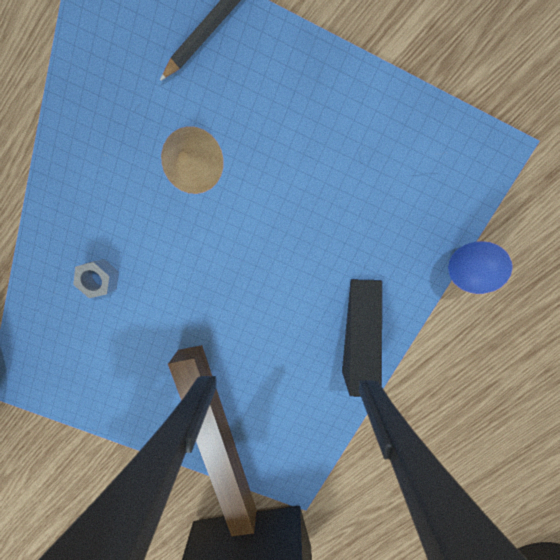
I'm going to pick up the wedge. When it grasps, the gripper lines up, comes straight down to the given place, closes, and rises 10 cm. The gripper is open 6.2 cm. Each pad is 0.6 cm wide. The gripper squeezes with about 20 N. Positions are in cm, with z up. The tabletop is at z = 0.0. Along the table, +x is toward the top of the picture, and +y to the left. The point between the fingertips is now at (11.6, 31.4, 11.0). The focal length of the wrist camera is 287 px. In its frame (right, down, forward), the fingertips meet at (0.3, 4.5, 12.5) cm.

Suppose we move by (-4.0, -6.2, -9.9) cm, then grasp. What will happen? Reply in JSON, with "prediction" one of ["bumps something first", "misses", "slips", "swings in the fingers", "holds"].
{"prediction": "holds"}
